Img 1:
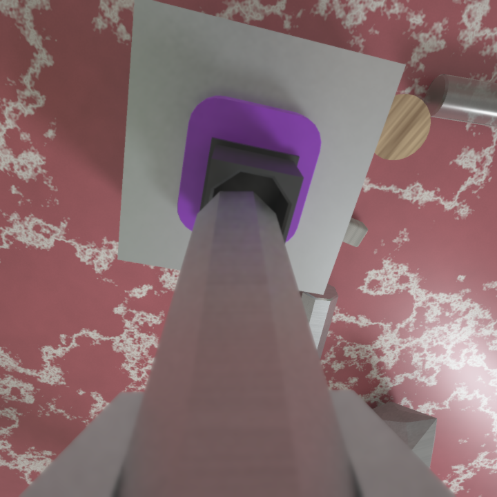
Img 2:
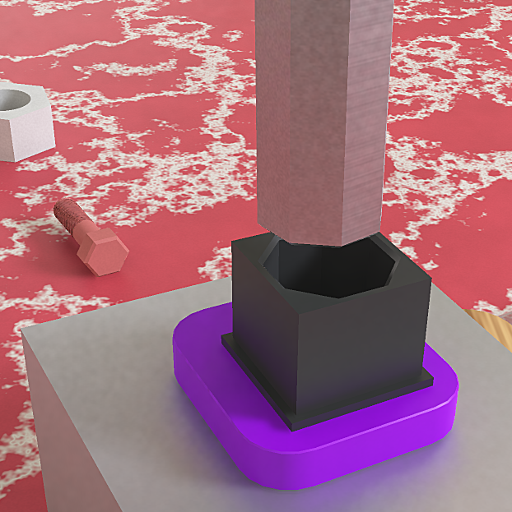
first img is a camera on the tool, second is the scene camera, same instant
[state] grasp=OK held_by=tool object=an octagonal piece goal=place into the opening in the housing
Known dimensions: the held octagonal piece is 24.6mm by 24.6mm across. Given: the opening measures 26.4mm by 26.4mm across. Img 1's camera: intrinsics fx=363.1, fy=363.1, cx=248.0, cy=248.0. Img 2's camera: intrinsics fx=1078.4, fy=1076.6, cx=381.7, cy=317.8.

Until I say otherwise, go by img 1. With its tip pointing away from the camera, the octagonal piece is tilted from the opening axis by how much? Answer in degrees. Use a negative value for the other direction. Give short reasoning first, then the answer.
If it were straight, the octagonal piece would be seen about 23° from end-on
It's seen about 21° from end-on
Its rear end leans 23 - 21 = 2° toward the camera, so its tip points away from the camera
=> 2
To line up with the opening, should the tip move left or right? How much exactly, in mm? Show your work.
Tip at (236, 227), opening at (248, 212)
Gap along the axis ≈ 11.5 mm
Pushed straight in, it lands at (236, 215)
Its miss has a component of 11.7 px left
Scale that way ≈ 2.85 px/mm
Offset = 11.7 / 2.85 = 4.1 mm
=> 4.1 mm right
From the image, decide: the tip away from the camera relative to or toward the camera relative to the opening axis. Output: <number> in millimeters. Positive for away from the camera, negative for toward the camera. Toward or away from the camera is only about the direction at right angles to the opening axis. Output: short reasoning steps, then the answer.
Img 1: tip at (236, 227), opening at (248, 212)
Img 2: tip at (320, 219), opening at (330, 259)
Let g be the gap along the axis, d the offset away from img 1's camera, and s the offset to the right in img 1
s ≈ -4.1 mm
In img 1 it looks 4.8 mm out along the axis: 0.35 g + 0.94 d + 0.04 s = 4.8
In img 2 it looks 8.0 mm out along the axis: 0.86 g - 0.37 d + 0.36 s = 8.0
Solving: g = 11.5 mm, d = 1.0 mm
=> 1.0
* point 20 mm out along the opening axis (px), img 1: (250, 235)
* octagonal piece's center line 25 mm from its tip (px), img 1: (236, 262)
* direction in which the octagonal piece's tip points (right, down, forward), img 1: [-0.03, -0.41, 0.91]
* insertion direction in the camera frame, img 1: [-0.03, -0.44, 0.90]
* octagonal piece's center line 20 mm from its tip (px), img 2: (323, 128)
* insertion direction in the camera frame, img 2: [-0.07, 0.82, 0.56]
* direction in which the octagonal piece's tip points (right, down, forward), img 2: [-0.05, 0.84, 0.54]
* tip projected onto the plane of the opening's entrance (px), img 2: (318, 267)
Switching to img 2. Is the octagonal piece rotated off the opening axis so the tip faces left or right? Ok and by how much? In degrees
1° right
